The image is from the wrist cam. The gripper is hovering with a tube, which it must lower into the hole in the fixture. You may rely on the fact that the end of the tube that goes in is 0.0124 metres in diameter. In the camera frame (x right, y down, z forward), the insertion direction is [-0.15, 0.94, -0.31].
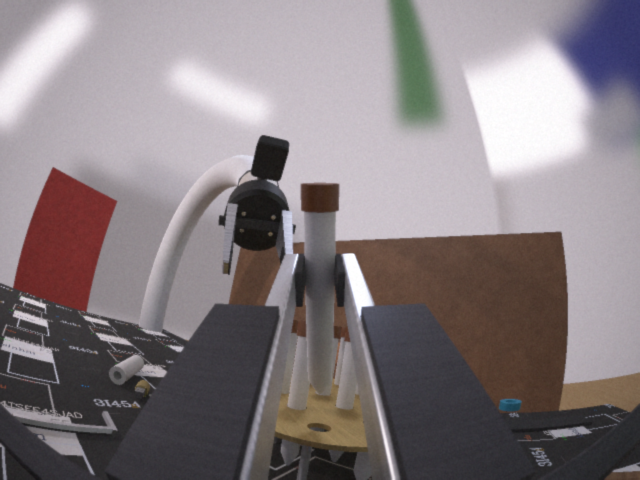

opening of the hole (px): [319, 427]
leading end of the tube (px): [319, 391]
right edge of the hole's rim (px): [331, 428]
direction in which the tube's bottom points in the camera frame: [0.00, 0.97, 0.25]
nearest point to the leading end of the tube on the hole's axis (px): [325, 393]
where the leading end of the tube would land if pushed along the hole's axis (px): [314, 425]
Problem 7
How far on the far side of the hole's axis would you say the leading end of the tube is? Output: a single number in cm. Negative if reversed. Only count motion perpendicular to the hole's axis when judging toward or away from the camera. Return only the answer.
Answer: 0.12
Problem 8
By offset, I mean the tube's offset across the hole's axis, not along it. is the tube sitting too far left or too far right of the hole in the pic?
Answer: too far left
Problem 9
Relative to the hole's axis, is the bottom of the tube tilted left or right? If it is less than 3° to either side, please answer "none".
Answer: right
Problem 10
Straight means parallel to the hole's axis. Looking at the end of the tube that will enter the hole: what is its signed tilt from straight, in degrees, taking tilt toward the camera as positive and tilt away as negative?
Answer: -34°
